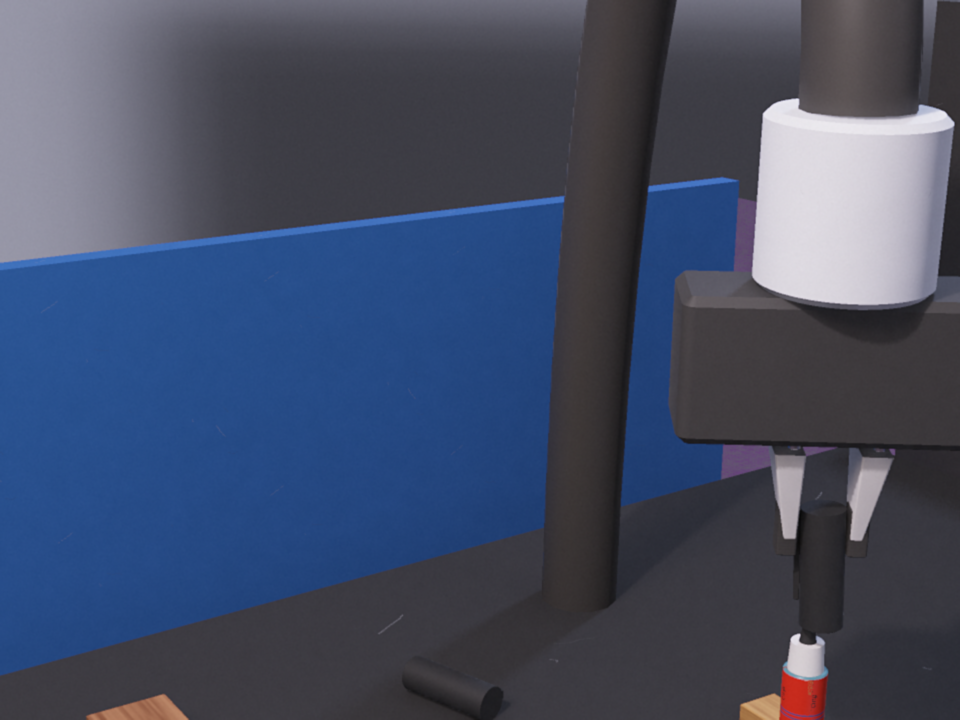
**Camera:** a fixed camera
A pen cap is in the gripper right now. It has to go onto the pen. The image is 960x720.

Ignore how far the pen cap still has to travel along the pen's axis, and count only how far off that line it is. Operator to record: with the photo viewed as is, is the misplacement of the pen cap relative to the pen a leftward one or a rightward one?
Rightward

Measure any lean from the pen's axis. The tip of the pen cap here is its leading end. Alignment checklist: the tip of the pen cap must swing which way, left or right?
left

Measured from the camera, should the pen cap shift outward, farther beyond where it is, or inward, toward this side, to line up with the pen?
Outward

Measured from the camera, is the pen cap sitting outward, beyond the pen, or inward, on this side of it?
Inward

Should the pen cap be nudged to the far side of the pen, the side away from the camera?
Yes
